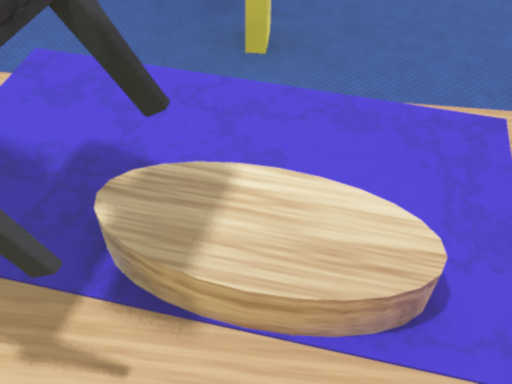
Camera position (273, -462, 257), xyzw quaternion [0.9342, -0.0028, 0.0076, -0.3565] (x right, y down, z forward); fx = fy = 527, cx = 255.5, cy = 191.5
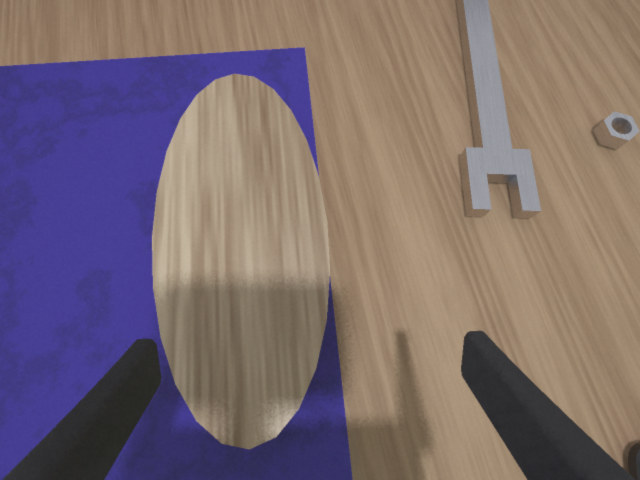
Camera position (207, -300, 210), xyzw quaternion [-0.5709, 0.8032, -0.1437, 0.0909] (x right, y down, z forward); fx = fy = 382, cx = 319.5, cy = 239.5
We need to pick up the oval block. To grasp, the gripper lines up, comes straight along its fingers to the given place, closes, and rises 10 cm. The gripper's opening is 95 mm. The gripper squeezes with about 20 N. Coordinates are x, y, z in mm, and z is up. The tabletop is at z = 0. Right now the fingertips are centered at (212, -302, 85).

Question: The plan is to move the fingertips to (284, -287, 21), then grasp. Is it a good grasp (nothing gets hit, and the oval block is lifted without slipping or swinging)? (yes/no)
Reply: yes
